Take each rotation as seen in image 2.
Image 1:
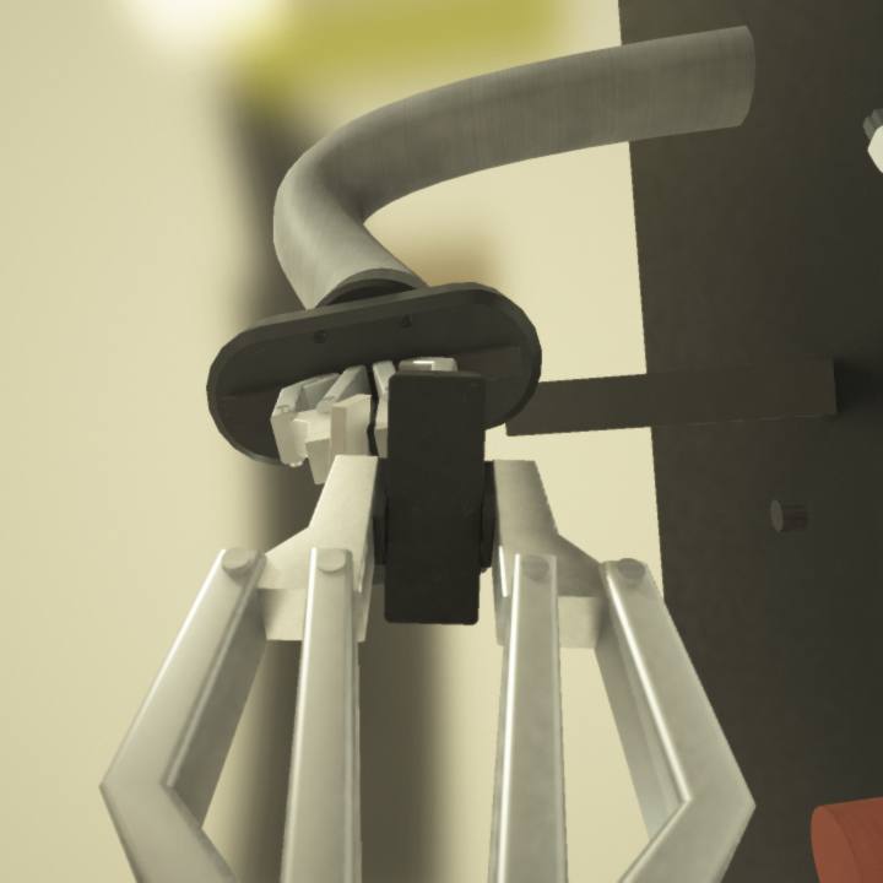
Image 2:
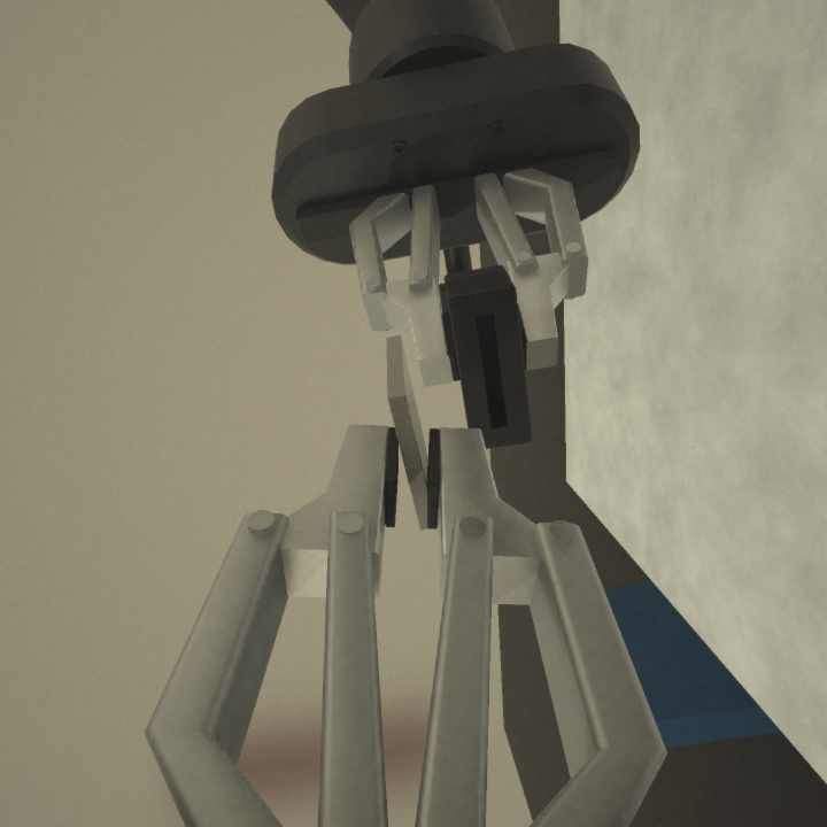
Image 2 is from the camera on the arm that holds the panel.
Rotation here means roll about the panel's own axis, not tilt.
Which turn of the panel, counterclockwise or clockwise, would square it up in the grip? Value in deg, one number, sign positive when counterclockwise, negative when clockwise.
-13
